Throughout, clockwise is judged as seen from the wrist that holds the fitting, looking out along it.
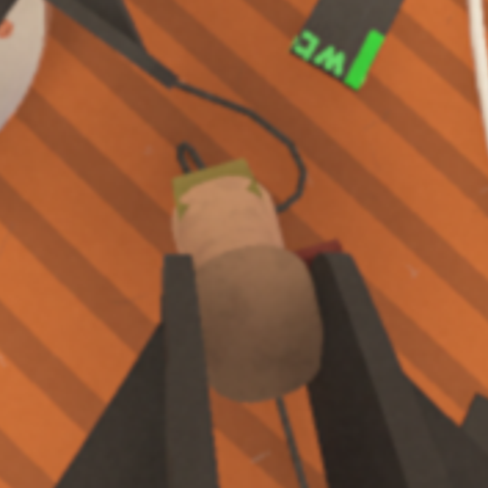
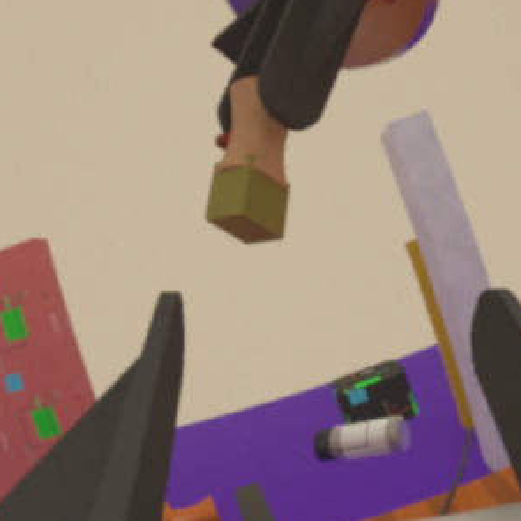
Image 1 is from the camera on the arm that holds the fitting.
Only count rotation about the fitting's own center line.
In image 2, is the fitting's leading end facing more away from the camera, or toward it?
toward

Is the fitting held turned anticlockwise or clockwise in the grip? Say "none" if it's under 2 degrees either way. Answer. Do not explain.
anticlockwise

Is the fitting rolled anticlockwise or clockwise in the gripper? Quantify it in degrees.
17 degrees anticlockwise
